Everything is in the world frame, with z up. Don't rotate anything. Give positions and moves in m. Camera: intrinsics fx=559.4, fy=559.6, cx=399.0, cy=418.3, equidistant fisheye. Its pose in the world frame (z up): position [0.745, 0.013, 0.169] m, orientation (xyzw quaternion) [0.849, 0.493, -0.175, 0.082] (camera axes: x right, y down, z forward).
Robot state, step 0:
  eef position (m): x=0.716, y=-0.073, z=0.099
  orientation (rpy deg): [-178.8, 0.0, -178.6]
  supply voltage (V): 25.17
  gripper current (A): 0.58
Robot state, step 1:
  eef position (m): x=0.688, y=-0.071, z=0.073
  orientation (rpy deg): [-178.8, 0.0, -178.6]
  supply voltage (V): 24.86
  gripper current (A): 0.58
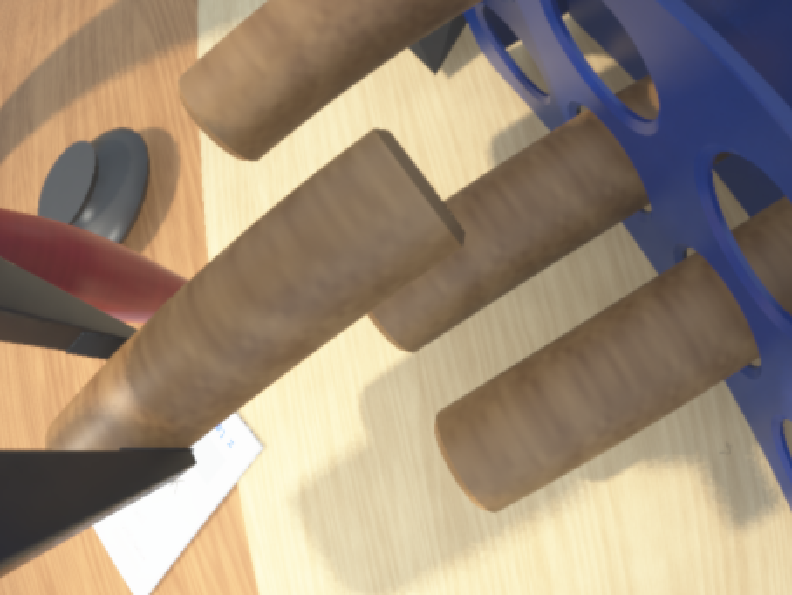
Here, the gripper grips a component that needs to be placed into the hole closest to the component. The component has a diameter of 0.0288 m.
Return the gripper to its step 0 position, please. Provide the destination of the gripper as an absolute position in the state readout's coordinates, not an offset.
x=0.716, y=-0.073, z=0.099
